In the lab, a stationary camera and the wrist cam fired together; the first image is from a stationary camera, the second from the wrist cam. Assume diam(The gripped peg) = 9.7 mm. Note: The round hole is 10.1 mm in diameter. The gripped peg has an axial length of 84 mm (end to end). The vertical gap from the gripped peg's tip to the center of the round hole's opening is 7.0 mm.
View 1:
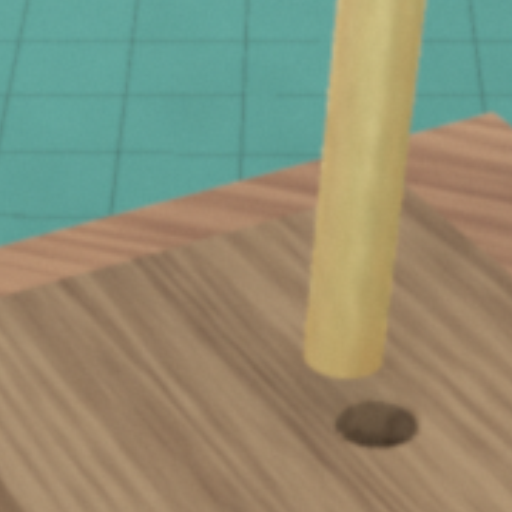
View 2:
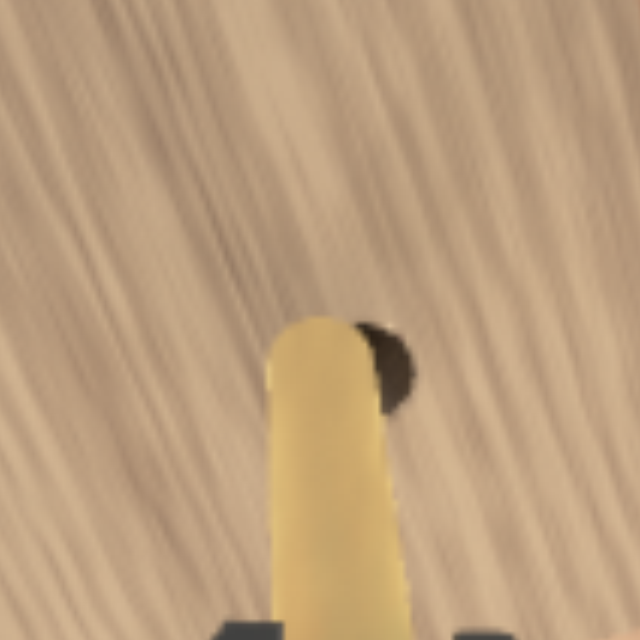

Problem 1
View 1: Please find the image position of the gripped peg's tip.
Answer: (342, 357)
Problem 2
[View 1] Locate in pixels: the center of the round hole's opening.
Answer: (376, 420)
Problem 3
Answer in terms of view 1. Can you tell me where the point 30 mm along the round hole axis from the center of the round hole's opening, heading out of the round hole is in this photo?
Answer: (387, 209)
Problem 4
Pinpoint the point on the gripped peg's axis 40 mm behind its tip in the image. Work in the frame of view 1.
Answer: (375, 53)
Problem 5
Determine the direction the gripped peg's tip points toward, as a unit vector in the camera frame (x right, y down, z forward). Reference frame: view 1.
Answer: [-0.03, 0.81, 0.58]
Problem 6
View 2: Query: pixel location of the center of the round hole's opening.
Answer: (362, 376)
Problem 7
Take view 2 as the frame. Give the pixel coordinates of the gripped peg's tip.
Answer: (320, 368)
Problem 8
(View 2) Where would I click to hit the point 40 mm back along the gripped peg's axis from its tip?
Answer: (339, 598)
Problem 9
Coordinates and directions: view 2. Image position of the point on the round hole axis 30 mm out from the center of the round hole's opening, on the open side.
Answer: (356, 544)
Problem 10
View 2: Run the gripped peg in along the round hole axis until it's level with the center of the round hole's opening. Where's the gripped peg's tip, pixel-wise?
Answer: (323, 334)
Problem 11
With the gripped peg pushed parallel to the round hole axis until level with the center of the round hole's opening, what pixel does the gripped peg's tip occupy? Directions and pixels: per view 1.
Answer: (341, 403)
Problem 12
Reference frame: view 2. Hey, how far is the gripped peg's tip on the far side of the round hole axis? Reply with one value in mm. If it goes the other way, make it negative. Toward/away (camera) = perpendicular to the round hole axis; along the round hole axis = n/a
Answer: -4.0
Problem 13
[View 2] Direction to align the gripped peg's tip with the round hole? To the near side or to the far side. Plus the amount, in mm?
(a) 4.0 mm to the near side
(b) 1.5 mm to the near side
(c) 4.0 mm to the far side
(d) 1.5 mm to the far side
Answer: c
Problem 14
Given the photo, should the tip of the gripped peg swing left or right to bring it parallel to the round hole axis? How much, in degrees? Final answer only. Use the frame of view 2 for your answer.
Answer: Right, 4°
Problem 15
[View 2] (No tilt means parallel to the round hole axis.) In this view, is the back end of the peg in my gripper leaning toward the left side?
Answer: No
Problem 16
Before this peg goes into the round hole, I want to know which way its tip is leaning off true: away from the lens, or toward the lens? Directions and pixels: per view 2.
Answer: Away from the lens
